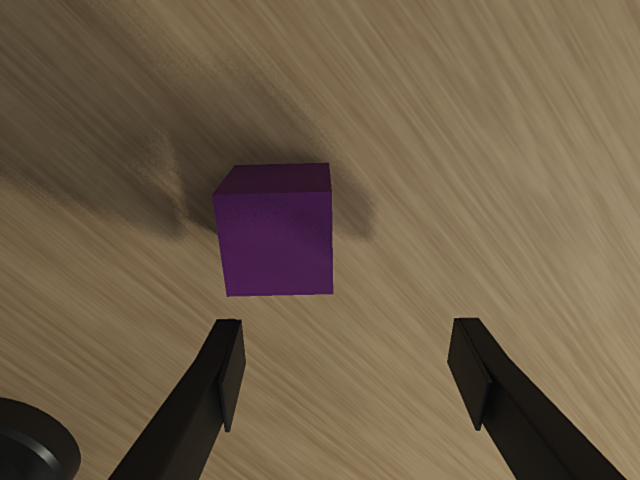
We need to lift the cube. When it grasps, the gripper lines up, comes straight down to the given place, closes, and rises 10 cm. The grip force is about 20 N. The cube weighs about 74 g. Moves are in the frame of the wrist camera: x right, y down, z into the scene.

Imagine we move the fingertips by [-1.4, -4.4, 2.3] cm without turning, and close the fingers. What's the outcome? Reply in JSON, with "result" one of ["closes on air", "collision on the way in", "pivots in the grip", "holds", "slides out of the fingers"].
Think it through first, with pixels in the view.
Open fingertips: [221, 225] and [400, 224]
Their height above the table: 2.2 cm
Way in: clear.
The fingers overlap it by 2.1 cm from their tips.
Width at the pads: 4.3 cm
Once gripped, the pads press on it head-on.
Weight: about 74 g
Center of mass: [280, 225], 0.1 cm horizontally from the middle of where it's gripped
The pads can hold that.
Answer: {"result": "holds"}
